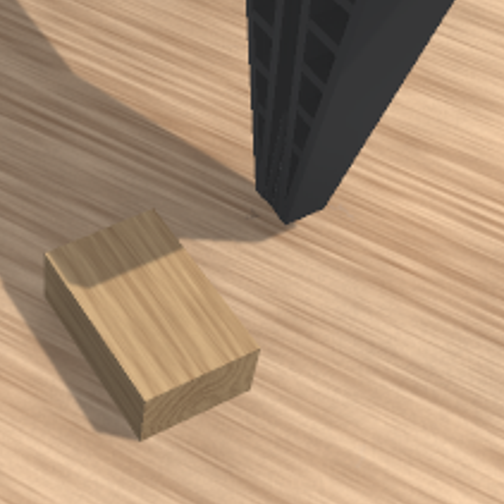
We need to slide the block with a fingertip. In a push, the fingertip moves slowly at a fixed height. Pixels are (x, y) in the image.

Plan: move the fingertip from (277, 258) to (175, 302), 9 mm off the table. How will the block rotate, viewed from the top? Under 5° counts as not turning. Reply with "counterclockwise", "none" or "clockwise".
none
